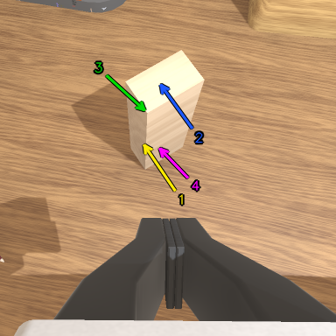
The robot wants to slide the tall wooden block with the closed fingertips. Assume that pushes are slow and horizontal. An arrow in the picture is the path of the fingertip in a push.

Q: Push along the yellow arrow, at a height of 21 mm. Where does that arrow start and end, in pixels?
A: From (174, 190) to (144, 145)

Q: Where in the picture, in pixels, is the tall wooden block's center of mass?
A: (159, 121)

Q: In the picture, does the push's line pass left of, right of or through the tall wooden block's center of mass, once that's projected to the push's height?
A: Left of it

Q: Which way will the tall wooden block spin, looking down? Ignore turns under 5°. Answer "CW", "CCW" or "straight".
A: CW
